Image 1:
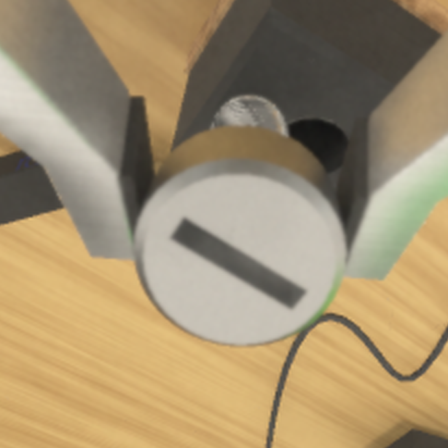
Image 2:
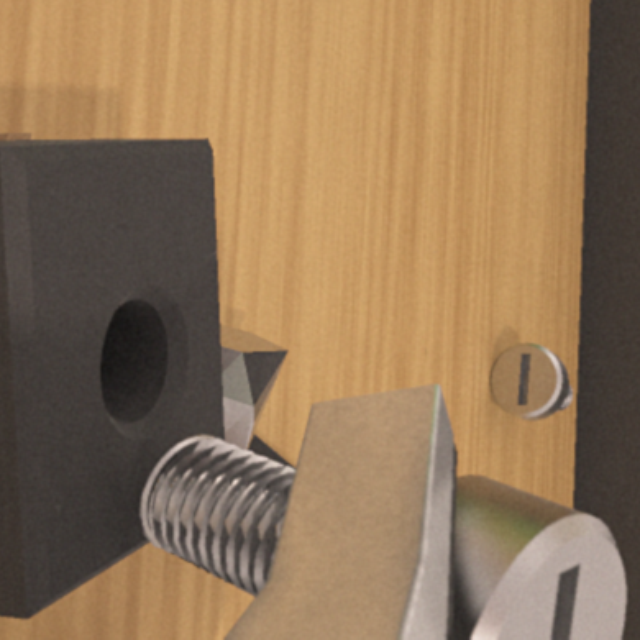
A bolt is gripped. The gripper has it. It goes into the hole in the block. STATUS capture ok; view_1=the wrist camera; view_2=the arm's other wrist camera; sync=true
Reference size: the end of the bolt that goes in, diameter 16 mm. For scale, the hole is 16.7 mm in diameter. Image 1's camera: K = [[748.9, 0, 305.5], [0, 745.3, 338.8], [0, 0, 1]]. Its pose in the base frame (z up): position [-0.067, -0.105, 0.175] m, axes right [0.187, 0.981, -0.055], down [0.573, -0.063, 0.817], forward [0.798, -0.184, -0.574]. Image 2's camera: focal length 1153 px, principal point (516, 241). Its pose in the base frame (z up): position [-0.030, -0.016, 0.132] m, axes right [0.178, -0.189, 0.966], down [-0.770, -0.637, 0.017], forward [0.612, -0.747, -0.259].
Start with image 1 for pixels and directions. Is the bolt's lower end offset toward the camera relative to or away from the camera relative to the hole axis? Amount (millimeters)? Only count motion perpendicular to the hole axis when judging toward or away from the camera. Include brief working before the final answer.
Image 1: tip at (249, 132), hole at (312, 154)
Image 2: tip at (186, 490), hole at (147, 361)
Let g be the gap along the axis, d the offset away from image 1's camera, and s the offset to the right in image 1
s ≈ -13.9 mm
In image 1 it looks -3.5 mm out along the axis: 0.66 g + 0.75 d + 0.05 s = -3.5
In image 2 it looks 16.6 mm across the axis (down is positive): -0.65 d - 0.76 s = 16.6
Solving: g = 6.3 mm, d = -9.3 mm
=> toward, 9.3 mm
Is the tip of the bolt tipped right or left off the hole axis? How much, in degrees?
left, 3°
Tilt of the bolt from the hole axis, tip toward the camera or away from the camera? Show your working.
If it were straight, the bolt would be seen about 40° from end-on
It's seen about 18° from end-on
Its rear end leans 40 - 18 = 22° toward the camera, so its tip points away from the camera
=> away
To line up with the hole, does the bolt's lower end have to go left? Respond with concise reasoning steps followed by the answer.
Tip at (249, 132), hole at (312, 154)
Gap along the axis ≈ 6.3 mm
Pushed straight in, it lands at (252, 112)
Its miss has a component of 64.0 px left
Scale that way ≈ 4.59 px/mm
Offset = 64.0 / 4.59 = 13.9 mm
=> no
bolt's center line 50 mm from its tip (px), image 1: (242, 237)
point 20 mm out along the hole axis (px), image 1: (307, 218)
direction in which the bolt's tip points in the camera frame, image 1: [-0.04, -0.55, 0.83]
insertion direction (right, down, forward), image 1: [0.06, -0.82, 0.57]
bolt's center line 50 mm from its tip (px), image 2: (486, 630)
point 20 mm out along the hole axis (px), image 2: (284, 368)
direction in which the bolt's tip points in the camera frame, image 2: [-0.80, -0.18, 0.57]
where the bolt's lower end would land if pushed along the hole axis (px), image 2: (144, 487)
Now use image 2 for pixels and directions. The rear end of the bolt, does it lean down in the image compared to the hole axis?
yes
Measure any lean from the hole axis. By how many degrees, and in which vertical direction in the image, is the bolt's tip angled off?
13° up
